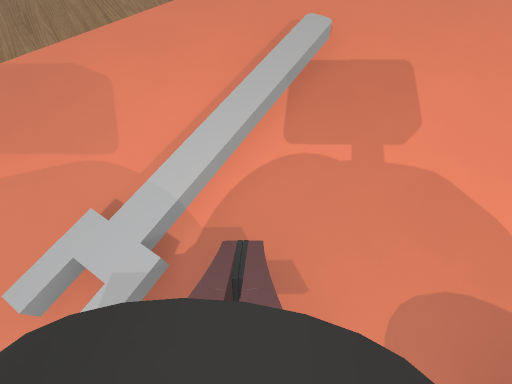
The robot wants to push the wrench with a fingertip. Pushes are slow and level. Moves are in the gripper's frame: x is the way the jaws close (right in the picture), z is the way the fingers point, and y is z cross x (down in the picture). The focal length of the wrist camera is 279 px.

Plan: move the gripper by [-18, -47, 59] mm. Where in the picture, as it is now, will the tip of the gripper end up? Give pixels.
[214, 118]

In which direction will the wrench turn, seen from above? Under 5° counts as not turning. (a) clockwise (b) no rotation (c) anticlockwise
b

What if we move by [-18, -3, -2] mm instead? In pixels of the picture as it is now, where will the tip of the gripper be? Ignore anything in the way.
[198, 248]
